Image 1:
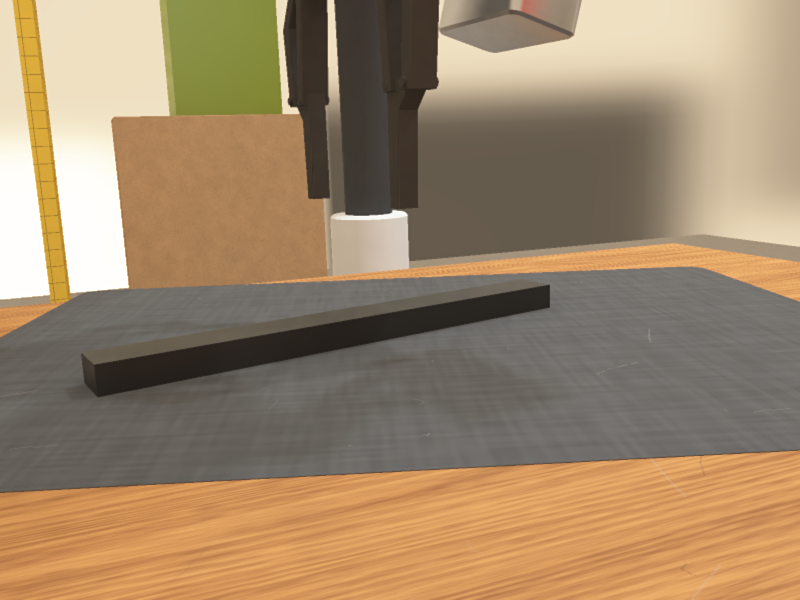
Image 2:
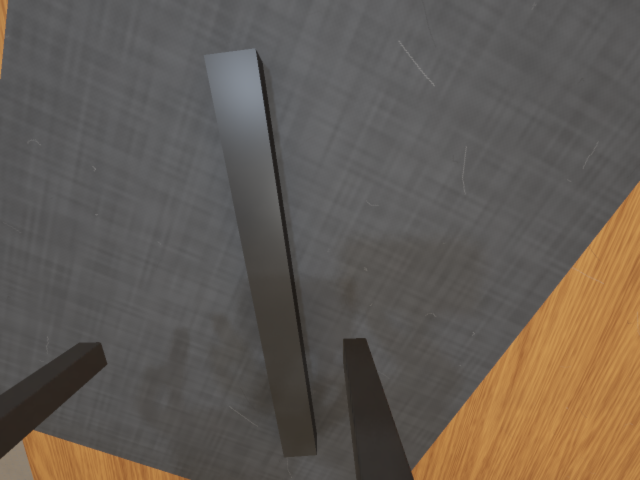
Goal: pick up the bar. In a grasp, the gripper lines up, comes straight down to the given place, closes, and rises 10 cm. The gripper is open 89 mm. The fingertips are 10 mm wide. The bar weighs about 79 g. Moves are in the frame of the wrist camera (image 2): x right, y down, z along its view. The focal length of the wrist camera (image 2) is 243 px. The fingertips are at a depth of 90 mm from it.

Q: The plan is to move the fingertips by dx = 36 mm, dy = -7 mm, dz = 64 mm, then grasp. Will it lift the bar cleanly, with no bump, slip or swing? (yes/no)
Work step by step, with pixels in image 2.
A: Open fingertips: (249, 295) and (389, 293)
Their height above the table: 5 mm
Way in: clear.
The fingers overlap it by 9 mm from their tips.
Width at the pads: 24 mm
Once gripped, the pads press on it head-on.
Weight: about 79 g
Center of mass: (275, 294), 2 mm horizontally from the middle of where it's gripped
The pads can hold that.
Answer: yes

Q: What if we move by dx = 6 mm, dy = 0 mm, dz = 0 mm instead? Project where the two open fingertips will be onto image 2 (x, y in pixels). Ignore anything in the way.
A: (119, 353) and (358, 350)

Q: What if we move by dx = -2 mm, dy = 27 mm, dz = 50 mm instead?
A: (177, 360) and (331, 358)
